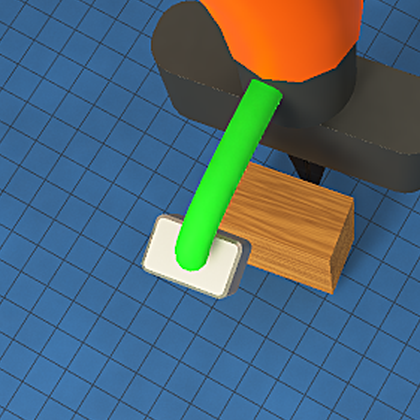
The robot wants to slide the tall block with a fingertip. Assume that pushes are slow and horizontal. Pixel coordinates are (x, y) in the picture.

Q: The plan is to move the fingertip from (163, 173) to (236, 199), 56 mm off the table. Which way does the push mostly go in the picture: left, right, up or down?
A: right

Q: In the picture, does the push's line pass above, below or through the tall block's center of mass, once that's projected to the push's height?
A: Through it

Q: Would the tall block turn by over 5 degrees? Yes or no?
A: No
